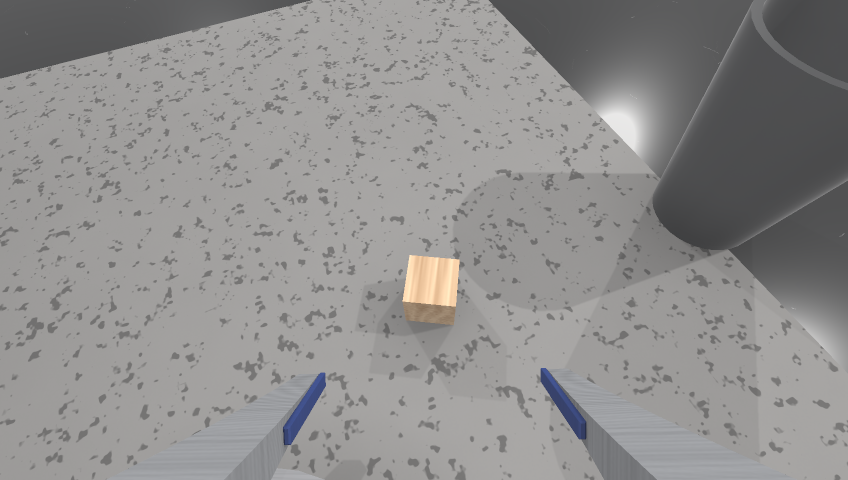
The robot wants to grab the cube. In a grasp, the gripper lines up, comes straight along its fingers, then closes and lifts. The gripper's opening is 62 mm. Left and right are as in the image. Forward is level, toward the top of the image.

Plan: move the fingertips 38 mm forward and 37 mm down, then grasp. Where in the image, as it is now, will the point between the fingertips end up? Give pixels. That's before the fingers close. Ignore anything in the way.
[431, 304]

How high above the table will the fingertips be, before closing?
26 mm

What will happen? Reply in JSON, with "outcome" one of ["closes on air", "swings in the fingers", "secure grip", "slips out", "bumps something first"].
{"outcome": "closes on air"}

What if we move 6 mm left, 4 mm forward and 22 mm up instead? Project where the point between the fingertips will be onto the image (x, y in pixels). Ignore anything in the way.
[409, 341]

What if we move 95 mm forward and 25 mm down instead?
[430, 179]

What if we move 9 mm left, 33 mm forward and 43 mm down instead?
[411, 320]

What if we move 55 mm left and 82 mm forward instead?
[291, 164]

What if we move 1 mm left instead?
[429, 378]

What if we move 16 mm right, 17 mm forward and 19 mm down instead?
[477, 338]

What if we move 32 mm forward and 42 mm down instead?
[432, 321]
